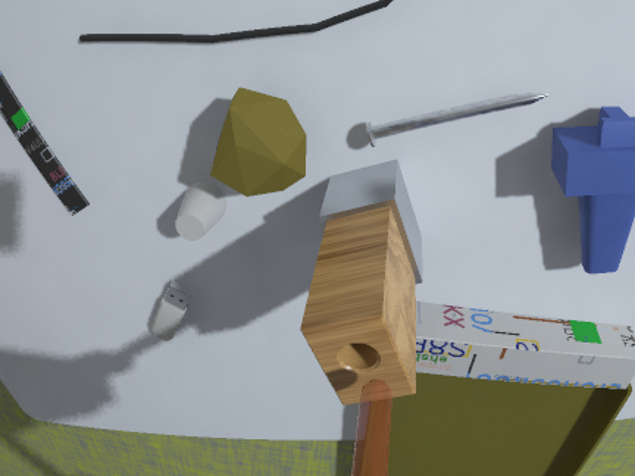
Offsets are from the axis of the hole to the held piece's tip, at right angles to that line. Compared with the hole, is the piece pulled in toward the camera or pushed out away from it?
Pushed out
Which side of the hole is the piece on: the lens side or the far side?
the far side
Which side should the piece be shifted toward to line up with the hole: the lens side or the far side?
the lens side
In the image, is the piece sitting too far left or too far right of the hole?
Right
